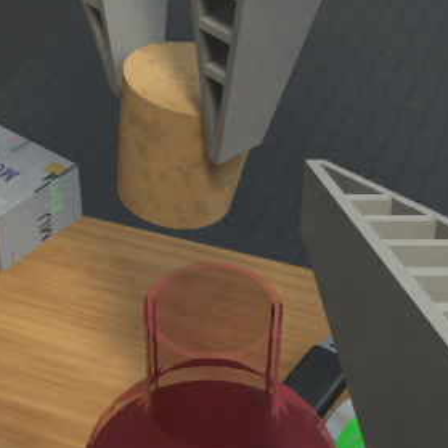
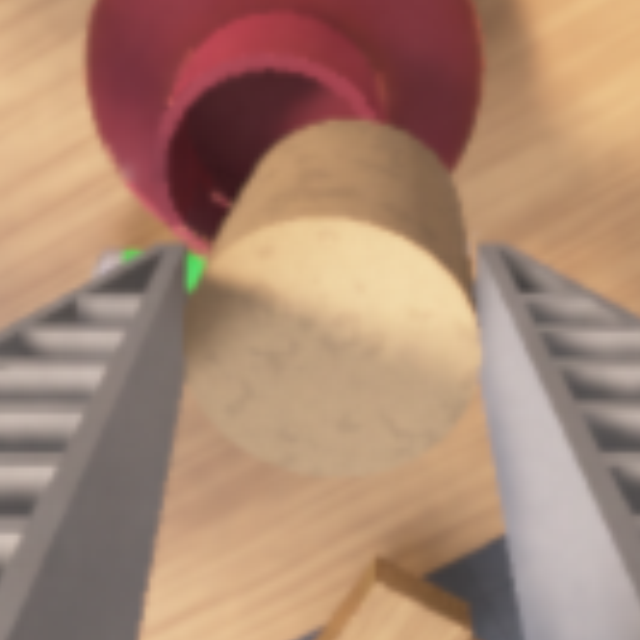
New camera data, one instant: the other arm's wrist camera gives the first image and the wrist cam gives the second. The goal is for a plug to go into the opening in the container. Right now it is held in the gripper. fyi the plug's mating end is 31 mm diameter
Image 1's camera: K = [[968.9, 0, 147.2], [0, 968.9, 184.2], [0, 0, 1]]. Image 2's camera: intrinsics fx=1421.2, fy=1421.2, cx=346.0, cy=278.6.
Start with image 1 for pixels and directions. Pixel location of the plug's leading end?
(173, 192)
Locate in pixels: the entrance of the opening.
(212, 308)
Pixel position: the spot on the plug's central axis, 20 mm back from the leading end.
(186, 124)
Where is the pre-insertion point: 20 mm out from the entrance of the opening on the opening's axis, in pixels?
(213, 249)
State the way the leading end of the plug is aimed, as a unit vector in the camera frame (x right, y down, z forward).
[-0.13, 0.80, 0.59]
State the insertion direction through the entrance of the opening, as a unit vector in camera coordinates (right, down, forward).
[0.03, 0.80, 0.60]
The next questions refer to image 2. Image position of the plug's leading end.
(353, 221)
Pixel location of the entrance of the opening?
(270, 172)
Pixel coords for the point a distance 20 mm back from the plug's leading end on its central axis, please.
(339, 297)
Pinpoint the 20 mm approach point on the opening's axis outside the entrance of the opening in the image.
(265, 213)
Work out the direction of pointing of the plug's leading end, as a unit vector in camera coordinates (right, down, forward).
[0.08, -0.48, 0.88]
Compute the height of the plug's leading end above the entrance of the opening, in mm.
32
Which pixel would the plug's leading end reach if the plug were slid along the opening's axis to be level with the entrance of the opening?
(350, 154)
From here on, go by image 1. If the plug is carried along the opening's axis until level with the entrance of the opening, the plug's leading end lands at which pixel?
(175, 288)
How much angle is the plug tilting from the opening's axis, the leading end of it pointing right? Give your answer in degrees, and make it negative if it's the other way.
-9
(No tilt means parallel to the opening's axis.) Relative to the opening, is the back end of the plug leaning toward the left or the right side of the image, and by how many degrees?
Toward the right side, 9 degrees
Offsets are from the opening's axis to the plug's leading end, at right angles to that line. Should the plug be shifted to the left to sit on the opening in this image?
No
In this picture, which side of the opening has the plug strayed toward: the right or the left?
It has strayed toward the left.
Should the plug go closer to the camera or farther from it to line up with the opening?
Closer
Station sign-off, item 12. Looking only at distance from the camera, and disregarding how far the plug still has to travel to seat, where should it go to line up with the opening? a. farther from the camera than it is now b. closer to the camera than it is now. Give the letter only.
b
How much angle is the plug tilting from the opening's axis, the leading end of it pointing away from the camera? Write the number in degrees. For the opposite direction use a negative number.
-1
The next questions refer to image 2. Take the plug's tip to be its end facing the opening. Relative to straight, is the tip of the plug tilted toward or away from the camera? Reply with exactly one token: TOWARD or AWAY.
TOWARD
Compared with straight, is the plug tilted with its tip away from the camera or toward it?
It's tilted with its tip toward the camera.
